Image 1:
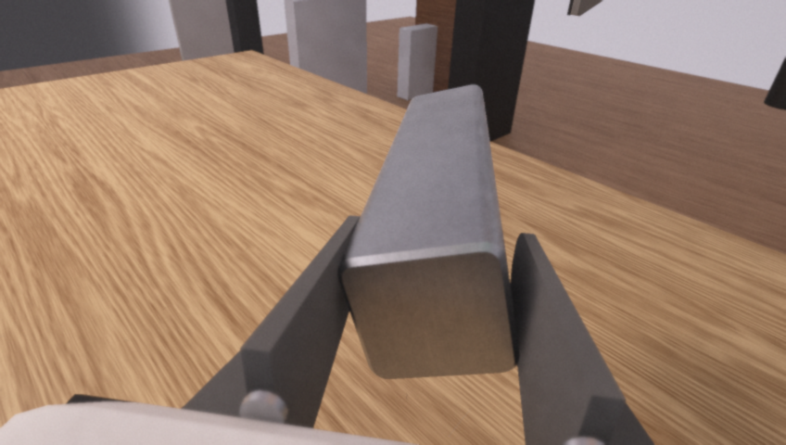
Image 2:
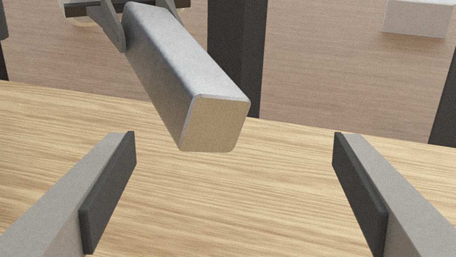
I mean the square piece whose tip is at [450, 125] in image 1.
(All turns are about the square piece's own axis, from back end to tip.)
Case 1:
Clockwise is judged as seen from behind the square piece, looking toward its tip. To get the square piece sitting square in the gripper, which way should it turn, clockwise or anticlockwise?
clockwise
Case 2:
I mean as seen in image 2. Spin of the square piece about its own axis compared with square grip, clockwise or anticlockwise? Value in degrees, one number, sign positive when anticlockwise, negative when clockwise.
-15
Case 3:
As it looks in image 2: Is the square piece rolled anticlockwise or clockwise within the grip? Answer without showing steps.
clockwise
